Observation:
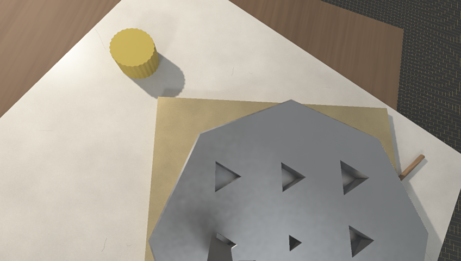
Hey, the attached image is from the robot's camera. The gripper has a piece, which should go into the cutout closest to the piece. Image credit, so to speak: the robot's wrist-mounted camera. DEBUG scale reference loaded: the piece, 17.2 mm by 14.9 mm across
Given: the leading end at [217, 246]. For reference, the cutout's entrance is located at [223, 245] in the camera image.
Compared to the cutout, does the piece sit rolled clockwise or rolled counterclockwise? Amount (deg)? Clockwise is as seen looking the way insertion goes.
0 degrees

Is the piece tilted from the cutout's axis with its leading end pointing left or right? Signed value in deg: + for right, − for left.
+5

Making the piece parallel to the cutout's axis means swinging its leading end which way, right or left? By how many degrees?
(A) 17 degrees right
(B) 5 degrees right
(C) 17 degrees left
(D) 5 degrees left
D

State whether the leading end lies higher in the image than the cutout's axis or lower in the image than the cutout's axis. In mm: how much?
0.4 mm lower

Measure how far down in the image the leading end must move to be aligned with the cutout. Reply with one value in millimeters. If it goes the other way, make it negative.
-0.4
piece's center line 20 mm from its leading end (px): [217, 254]
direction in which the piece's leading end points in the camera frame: [-0.04, 0.22, 0.97]

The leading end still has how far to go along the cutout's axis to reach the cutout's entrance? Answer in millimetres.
Unclear from nearly end-on: probably 0 to 20 mm. A look from the side would help.
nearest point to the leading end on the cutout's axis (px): [223, 245]
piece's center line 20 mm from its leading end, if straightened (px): [220, 254]
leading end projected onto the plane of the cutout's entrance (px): [217, 245]
